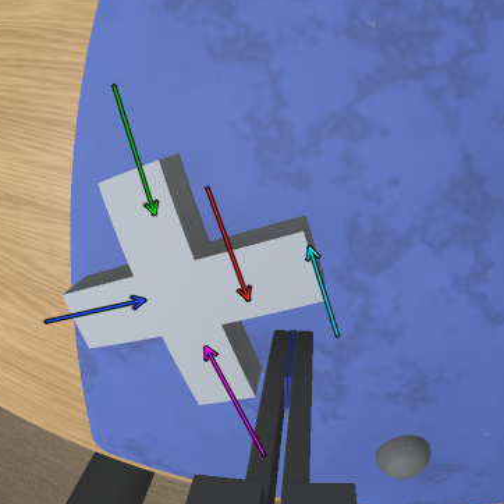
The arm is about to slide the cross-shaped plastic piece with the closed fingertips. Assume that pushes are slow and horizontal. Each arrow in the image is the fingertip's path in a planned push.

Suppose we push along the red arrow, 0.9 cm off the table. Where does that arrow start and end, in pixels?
From (207, 188) to (248, 299)

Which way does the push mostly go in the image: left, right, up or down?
down

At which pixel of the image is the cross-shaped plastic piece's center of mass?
(185, 289)

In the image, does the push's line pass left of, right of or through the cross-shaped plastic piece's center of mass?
Right of it

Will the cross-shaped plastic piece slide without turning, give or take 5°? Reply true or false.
false
